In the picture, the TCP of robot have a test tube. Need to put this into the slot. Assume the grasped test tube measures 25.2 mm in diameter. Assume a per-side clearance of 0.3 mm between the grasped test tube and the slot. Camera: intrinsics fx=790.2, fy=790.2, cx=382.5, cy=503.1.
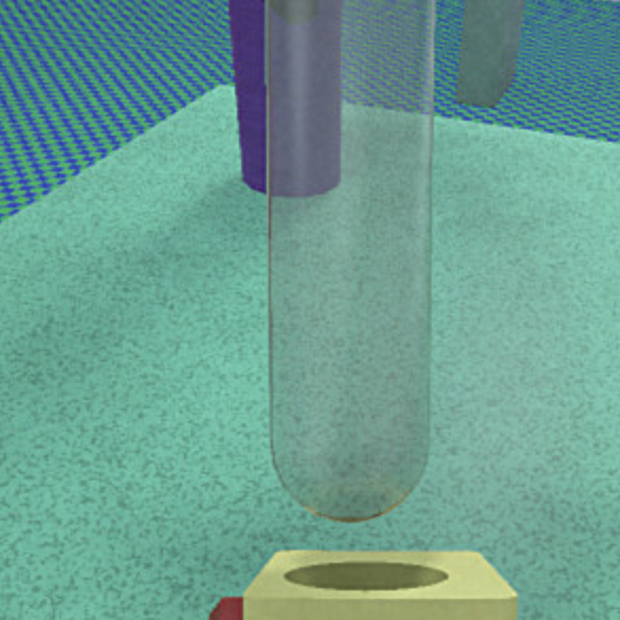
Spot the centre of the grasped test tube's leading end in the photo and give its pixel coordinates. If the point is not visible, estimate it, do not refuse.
(349, 520)
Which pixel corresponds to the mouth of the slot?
(366, 574)
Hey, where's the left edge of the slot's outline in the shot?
(284, 574)
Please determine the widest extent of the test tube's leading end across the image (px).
31 px
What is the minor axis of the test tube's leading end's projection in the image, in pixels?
3 px
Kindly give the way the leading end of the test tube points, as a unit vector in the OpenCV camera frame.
[0.00, 1.00, 0.09]
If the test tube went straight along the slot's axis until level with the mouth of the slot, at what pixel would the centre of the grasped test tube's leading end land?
(349, 572)
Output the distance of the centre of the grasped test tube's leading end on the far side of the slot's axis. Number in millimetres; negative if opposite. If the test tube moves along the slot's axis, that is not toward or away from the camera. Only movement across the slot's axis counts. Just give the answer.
2.1
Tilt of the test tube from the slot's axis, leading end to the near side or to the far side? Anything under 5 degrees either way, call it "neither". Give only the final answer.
neither
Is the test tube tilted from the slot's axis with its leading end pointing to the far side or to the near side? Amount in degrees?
0 degrees
